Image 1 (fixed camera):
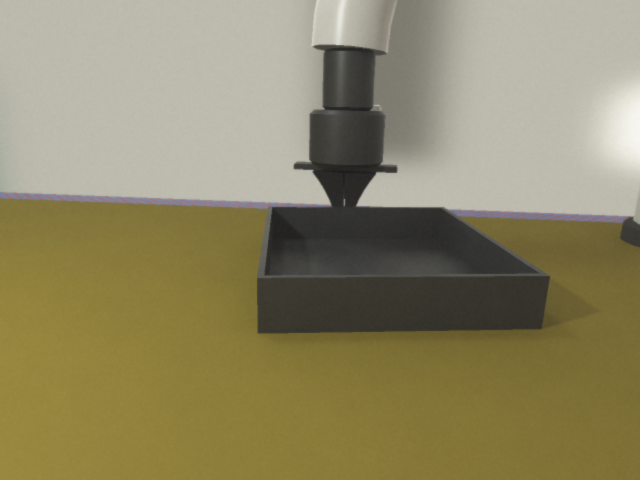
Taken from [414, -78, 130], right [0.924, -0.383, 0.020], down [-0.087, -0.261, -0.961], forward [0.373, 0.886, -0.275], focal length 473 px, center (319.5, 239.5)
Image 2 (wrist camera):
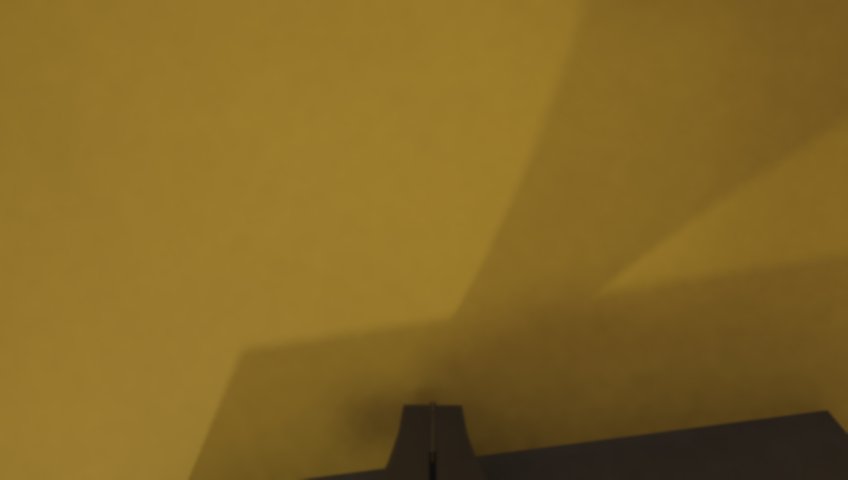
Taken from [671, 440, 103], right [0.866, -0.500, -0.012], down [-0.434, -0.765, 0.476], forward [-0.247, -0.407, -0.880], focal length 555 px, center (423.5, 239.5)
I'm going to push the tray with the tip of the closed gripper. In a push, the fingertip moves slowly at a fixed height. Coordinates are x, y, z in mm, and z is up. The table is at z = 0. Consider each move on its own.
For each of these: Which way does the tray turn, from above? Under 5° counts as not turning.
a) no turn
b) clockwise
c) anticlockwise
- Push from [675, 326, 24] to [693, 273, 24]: b
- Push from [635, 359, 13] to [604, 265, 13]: a
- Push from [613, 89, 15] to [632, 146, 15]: c
